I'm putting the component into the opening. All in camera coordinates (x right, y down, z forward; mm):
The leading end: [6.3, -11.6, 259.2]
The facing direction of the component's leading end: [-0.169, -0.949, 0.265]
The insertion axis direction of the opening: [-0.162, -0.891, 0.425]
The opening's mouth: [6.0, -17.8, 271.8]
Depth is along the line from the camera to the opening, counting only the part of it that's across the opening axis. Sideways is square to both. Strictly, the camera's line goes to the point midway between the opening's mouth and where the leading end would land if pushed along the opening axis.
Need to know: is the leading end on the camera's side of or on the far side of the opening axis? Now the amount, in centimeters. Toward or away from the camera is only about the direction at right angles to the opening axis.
0.88 cm to the camera's side
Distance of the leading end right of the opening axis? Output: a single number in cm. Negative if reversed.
-0.05
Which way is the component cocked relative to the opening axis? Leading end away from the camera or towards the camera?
towards
